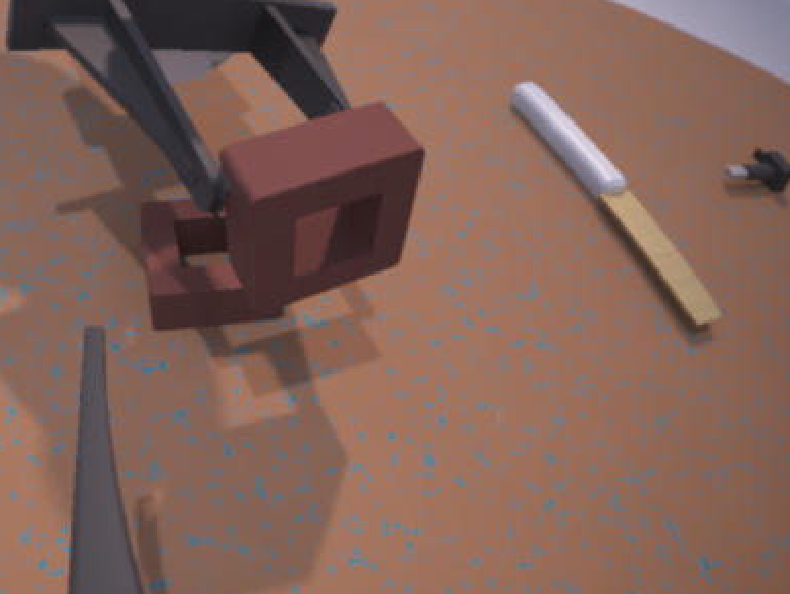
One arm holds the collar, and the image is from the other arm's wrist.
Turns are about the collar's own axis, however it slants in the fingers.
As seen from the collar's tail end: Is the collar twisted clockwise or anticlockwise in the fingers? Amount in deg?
Clockwise, 21°
